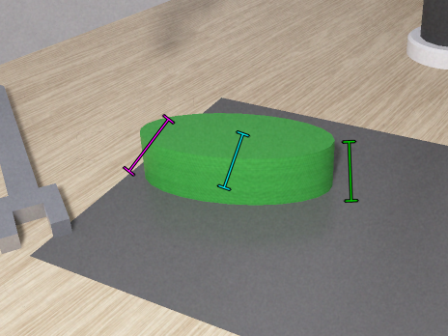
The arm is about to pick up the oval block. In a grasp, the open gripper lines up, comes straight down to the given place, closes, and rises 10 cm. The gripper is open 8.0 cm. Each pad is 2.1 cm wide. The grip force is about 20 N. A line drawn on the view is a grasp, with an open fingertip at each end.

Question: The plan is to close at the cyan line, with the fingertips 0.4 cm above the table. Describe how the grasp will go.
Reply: A finger hits the oval block on the way in.
